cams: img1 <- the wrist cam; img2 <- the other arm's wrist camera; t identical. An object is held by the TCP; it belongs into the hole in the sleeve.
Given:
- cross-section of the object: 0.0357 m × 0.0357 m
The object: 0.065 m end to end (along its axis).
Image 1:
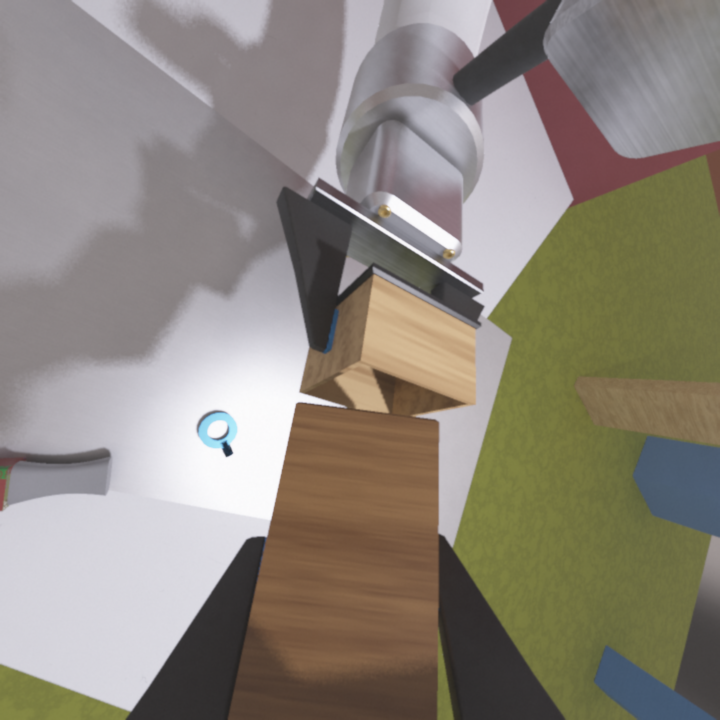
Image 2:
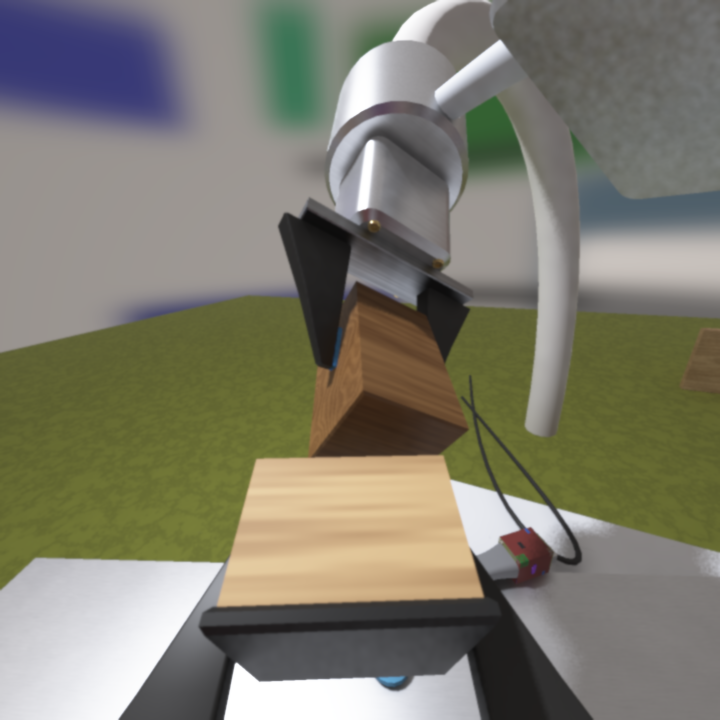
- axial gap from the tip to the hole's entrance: 13 mm
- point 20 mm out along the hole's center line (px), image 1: [373, 457]
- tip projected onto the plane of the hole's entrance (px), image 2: [390, 488]
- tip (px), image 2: [385, 448]
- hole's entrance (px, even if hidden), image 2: [351, 504]
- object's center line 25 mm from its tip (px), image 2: [378, 389]
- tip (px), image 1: [362, 425]
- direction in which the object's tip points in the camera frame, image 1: [0.12, -0.90, 0.43]
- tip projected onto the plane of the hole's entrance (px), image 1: [368, 384]
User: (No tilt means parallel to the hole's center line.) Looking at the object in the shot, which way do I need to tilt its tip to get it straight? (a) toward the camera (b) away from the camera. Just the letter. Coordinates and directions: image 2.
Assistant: a
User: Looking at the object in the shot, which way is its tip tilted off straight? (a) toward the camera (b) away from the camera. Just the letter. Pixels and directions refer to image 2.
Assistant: b
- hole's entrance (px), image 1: [380, 398]
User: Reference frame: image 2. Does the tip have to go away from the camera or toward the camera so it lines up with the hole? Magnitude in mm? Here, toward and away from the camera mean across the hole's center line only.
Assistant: 7 mm away
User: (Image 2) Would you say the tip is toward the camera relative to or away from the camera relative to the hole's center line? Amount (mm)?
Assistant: 7 mm toward
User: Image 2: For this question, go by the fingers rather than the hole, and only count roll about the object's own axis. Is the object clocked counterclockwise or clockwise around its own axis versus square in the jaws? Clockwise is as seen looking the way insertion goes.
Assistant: clockwise
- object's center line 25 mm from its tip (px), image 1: [351, 519]
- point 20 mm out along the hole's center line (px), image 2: [350, 445]
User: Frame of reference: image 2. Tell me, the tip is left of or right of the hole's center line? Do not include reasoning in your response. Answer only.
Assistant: right
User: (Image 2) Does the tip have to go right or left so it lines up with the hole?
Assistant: left
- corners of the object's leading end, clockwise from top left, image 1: [299, 401], [435, 419], [407, 443], [310, 430]
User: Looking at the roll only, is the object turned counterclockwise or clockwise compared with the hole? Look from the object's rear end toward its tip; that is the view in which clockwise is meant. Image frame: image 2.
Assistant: counterclockwise
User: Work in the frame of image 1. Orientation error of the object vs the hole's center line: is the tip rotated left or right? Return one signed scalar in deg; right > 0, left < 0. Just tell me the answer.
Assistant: -1.4
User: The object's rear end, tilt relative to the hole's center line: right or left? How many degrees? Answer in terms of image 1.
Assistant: 1.4° right
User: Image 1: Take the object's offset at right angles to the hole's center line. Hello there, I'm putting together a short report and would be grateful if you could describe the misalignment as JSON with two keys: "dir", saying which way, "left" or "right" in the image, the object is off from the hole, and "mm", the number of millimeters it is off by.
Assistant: {"dir": "left", "mm": 5}
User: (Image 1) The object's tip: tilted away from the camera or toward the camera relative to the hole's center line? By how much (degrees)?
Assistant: 1.6° away
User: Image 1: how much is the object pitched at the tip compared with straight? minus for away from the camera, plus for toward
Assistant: -1.6°
